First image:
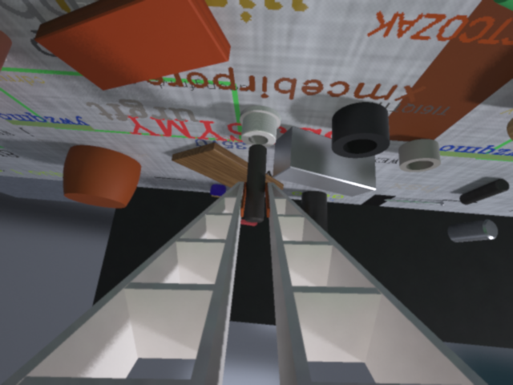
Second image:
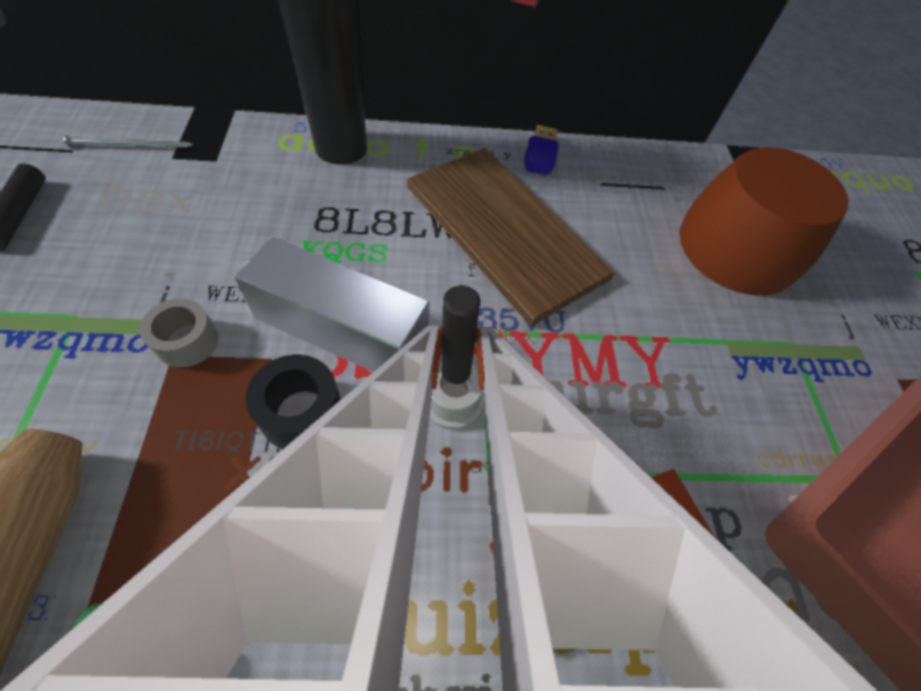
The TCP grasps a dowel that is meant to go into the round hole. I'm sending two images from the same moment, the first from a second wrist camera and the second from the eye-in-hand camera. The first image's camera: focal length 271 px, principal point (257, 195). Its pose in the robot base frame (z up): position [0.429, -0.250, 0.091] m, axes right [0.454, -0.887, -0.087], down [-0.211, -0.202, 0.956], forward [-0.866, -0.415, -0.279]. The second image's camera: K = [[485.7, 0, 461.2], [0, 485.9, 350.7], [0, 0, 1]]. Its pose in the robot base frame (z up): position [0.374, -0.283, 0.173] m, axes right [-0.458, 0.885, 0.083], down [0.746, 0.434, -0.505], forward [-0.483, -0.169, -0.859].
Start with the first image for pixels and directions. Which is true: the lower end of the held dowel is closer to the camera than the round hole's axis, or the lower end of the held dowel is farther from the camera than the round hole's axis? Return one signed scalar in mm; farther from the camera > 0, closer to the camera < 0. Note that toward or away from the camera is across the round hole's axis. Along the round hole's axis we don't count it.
+2.7

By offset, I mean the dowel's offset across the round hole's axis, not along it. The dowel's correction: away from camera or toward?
Toward the camera.

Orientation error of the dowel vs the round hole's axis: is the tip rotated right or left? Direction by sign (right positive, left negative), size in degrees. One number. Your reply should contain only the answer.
-2.0

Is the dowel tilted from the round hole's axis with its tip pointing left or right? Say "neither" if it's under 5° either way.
neither
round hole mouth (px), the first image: (258, 140)
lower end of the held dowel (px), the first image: (257, 147)
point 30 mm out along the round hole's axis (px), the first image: (253, 188)
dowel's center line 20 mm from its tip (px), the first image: (256, 179)
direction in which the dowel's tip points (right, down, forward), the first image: [0.05, -0.96, 0.28]
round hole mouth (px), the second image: (455, 383)
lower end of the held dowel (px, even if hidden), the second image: (456, 372)
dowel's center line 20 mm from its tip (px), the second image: (458, 343)
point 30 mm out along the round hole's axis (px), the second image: (462, 339)
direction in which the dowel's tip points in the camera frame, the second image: [-0.05, 0.51, 0.86]
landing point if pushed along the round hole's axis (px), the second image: (455, 376)
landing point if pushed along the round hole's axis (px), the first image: (258, 142)
